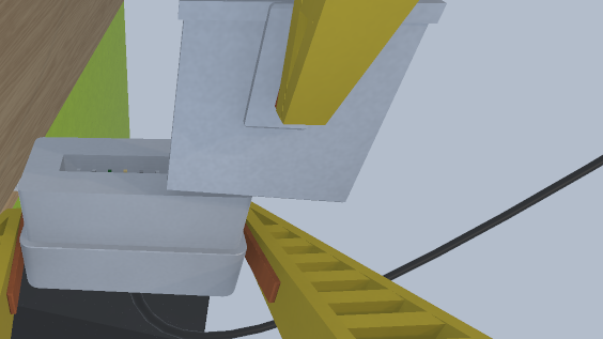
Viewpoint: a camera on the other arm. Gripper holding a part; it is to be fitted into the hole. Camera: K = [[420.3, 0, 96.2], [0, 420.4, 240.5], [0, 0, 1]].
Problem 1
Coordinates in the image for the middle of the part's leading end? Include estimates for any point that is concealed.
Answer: (251, 187)
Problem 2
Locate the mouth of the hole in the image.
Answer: (133, 164)
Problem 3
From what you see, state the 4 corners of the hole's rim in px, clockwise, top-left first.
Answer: (63, 154), (206, 157), (209, 174), (59, 171)
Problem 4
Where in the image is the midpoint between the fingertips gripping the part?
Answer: (287, 95)
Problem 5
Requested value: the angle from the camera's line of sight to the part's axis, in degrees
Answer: 56°
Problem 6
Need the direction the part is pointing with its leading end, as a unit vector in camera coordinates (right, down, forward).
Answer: [0.03, 0.74, 0.68]
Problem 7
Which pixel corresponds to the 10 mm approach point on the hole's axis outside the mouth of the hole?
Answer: (135, 114)
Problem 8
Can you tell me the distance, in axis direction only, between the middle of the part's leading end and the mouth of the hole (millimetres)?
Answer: 2.6 mm
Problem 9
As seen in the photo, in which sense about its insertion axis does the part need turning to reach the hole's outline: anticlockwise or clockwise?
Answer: anticlockwise
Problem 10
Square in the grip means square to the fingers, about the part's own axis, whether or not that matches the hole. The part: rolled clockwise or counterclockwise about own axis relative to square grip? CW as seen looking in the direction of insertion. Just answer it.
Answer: clockwise
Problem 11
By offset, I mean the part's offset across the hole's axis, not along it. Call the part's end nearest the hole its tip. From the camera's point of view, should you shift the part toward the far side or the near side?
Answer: The far side
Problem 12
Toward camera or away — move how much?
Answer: 7.2 mm away from the camera.
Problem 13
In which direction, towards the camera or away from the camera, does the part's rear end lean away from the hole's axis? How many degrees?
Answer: 0°
